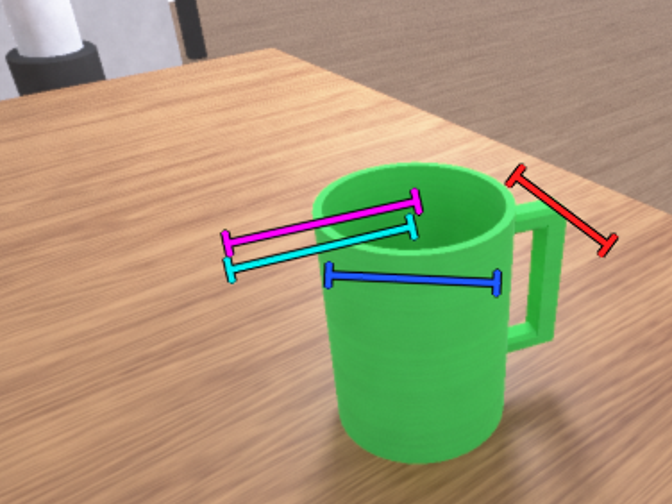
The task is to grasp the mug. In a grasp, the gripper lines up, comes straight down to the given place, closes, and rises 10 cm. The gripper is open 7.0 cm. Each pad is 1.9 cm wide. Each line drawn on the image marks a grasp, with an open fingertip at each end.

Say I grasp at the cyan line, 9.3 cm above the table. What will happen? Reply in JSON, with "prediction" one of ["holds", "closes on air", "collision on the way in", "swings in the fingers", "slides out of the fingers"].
{"prediction": "holds"}
